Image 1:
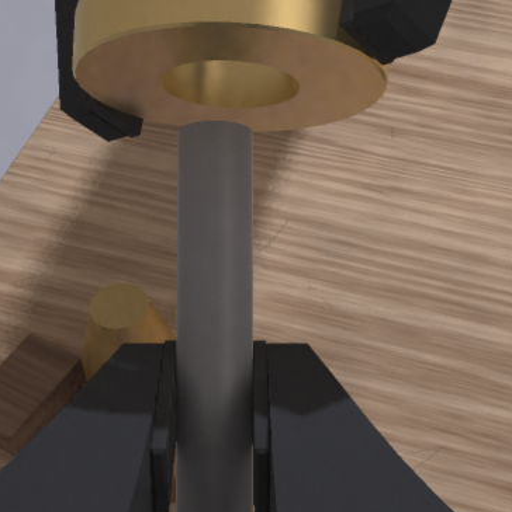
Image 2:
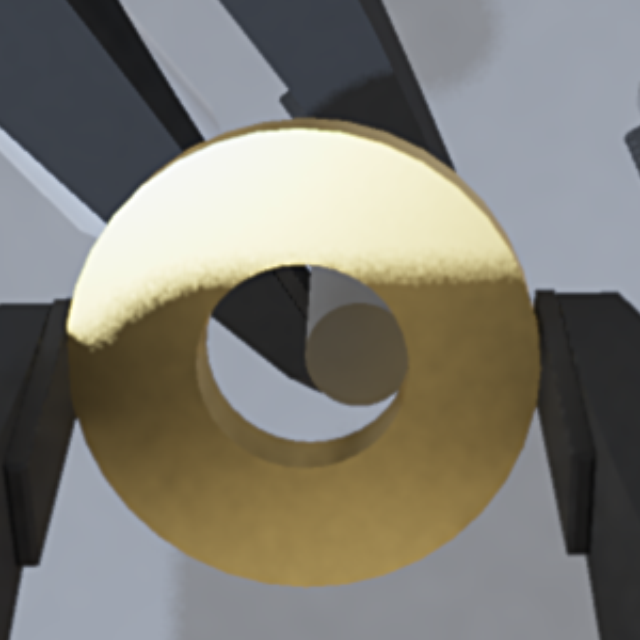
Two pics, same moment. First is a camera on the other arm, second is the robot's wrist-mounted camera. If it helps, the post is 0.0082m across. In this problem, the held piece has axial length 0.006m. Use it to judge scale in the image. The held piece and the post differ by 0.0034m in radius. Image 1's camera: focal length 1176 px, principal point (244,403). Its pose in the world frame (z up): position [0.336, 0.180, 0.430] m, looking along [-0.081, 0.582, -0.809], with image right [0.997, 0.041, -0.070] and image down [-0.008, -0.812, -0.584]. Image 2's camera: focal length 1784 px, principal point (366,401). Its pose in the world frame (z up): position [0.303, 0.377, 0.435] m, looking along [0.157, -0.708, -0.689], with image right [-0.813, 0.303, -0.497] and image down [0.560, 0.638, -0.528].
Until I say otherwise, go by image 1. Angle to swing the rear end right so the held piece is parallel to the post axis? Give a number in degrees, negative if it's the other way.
-2.3
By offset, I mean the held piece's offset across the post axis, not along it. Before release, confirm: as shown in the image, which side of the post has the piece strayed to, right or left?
Right
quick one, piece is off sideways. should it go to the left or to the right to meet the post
to the left
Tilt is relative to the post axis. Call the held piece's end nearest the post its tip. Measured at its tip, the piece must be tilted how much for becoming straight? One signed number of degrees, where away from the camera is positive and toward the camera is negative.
-1.9°
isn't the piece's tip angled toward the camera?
no
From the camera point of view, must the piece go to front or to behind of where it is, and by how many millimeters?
To behind, 3.9 mm
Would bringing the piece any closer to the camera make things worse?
Yes
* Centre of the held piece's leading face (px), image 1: (230,85)
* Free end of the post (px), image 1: (215,133)
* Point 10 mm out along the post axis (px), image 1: (215,44)
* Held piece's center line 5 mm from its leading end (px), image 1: (232,39)
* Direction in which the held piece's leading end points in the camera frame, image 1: [-0.04, 1.00, -0.07]
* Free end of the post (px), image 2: (359,355)
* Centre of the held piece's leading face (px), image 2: (308,344)
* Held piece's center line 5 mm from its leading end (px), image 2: (303,363)
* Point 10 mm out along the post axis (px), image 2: (360,392)
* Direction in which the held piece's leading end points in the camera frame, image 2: [0.04, -0.29, 0.96]
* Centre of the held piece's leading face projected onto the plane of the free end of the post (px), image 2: (309,331)
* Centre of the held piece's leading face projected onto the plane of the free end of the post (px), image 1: (230,121)
